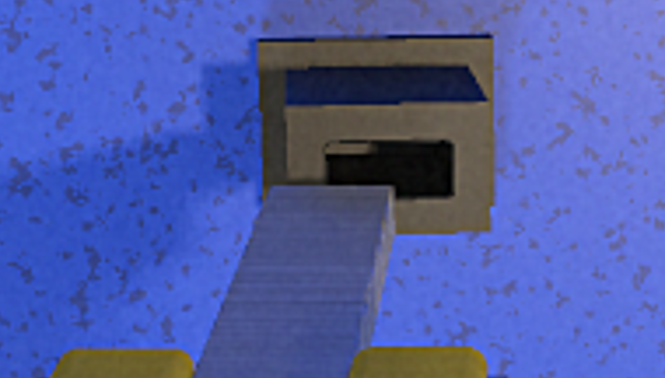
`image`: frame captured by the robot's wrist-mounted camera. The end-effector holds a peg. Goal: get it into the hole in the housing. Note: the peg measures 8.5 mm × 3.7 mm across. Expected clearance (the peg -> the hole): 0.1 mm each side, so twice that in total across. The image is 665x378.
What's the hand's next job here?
Tilt the peg's back end 7° right and 5° up in the image, pivoting on its tip. Move the peg 4.1 mm right and 2.2 mm up in the image. Then push it straight in.
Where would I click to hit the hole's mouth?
(389, 170)
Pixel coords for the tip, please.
(332, 212)
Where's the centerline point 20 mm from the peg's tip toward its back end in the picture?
(302, 306)
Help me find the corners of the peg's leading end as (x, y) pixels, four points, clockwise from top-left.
(268, 186), (393, 185), (395, 238), (271, 238)
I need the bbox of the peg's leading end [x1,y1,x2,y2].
[268, 185, 395, 238]
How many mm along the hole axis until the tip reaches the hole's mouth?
Can't tell exactly when looking along the axis: roughly 0 to 14 mm. A look from the side would settle it.
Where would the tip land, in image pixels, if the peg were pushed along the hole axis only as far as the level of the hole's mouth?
(331, 203)
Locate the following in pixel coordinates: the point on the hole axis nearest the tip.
(391, 178)
